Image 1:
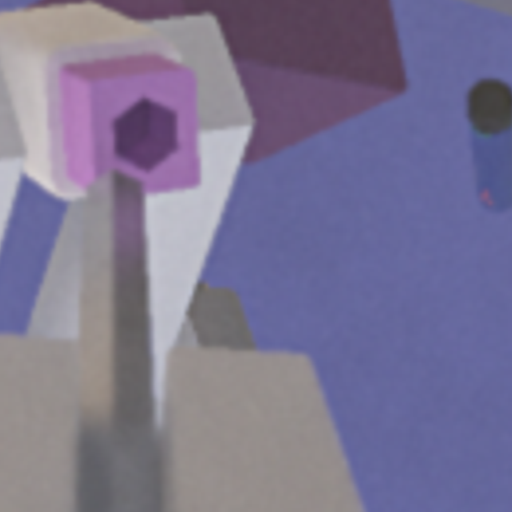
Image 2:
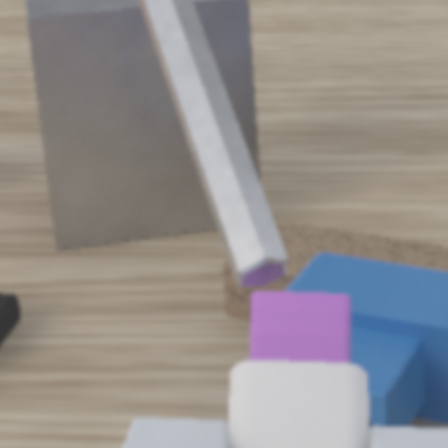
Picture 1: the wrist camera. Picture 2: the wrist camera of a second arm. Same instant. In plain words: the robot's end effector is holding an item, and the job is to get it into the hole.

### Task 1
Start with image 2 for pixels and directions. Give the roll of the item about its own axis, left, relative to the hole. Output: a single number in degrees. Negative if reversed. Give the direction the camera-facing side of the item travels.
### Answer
-3
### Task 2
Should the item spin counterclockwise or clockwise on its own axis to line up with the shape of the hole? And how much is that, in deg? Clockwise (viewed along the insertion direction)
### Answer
Clockwise, 3 degrees
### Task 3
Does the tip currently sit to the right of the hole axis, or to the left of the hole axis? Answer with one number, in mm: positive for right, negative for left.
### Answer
-3
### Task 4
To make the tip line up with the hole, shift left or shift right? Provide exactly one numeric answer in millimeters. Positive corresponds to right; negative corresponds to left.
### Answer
3
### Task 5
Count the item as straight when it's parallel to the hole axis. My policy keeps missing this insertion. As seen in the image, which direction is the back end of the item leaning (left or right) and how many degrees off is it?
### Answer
Left, 19 degrees
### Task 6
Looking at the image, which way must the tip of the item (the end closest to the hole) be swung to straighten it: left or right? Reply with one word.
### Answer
left
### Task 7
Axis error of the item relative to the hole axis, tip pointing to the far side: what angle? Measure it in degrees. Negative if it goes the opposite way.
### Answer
2
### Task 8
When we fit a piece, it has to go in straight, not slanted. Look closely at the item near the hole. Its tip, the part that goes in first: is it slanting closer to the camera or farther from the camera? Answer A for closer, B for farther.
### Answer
B
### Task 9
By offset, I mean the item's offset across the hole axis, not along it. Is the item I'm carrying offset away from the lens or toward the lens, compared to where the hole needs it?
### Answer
It's offset toward the lens.
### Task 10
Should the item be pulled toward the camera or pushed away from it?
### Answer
pushed
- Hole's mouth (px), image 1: (145, 135)
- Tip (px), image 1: (115, 200)
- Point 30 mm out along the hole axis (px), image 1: (310, 230)
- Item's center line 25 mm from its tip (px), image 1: (116, 315)
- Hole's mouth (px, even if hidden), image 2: (298, 317)
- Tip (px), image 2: (263, 275)
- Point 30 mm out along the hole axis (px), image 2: (304, 52)
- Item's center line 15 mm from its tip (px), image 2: (214, 137)
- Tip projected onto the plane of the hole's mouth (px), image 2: (262, 294)
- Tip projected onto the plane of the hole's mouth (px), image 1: (107, 194)
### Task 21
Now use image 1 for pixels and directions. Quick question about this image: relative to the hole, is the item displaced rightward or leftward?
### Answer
It's displaced leftward.
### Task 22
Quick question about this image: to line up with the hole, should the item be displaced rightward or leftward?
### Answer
It should be displaced rightward.
